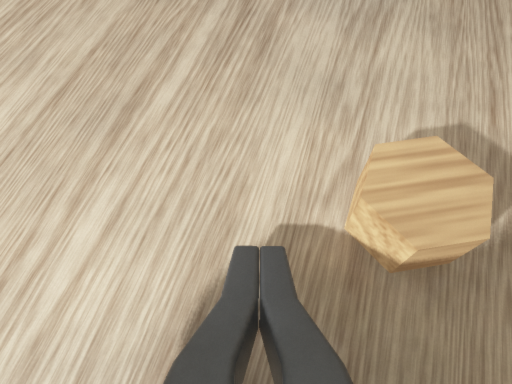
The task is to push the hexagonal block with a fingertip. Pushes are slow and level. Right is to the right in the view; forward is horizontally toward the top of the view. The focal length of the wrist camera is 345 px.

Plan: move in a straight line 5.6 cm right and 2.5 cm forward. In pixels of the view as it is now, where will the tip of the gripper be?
(408, 197)

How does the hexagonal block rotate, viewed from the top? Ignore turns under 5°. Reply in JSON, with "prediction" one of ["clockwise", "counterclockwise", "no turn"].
{"prediction": "clockwise"}

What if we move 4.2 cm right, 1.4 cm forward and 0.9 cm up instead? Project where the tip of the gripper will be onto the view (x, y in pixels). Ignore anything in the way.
(383, 212)
